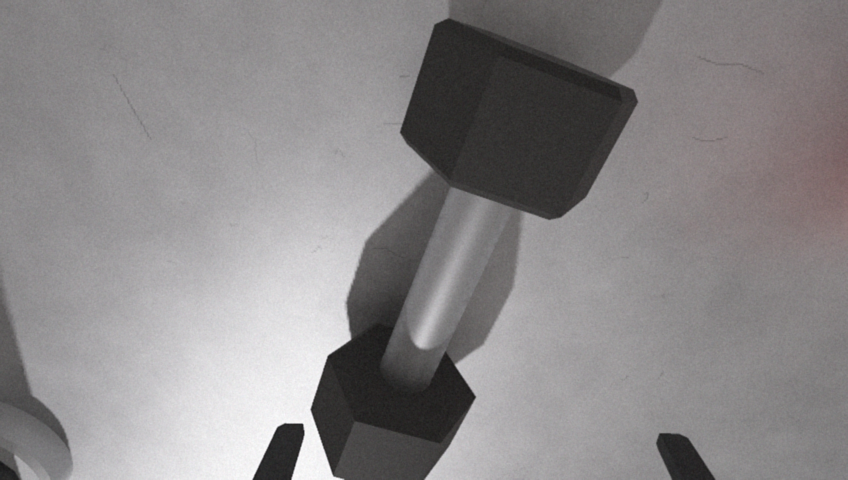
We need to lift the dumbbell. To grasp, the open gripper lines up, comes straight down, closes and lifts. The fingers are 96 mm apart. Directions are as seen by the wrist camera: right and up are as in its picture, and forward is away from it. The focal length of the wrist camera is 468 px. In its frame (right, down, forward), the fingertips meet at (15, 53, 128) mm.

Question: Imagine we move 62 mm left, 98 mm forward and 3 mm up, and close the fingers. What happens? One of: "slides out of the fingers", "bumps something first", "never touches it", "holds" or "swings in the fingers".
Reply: bumps something first

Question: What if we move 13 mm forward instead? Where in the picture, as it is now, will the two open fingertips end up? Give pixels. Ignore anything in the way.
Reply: (315, 410) and (634, 419)

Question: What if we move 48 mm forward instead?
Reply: (337, 377) and (593, 383)

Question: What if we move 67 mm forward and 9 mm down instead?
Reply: (345, 386) and (576, 392)

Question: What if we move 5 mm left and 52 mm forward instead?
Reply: (326, 374) and (576, 380)

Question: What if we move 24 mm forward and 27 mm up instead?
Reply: (323, 315) and (620, 321)
